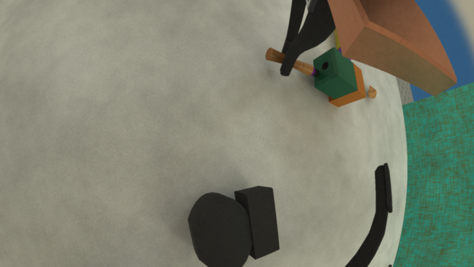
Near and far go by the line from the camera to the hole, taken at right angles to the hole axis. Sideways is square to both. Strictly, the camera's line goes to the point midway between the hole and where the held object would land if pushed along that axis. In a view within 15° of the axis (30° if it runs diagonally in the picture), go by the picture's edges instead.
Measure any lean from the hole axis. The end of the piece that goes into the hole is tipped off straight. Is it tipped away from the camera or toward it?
away

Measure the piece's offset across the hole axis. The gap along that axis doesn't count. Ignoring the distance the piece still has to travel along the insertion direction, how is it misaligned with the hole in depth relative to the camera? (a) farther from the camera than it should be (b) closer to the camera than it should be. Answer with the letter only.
a

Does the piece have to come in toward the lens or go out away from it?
in

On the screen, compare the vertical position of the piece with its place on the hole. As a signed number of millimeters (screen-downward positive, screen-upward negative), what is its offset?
+7.7 mm

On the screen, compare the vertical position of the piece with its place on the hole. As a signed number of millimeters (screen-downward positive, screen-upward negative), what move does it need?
-7.7 mm

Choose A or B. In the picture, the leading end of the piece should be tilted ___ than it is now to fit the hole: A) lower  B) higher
A

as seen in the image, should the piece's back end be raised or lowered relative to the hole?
it should be raised.

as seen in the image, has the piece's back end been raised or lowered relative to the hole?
it's been lowered.
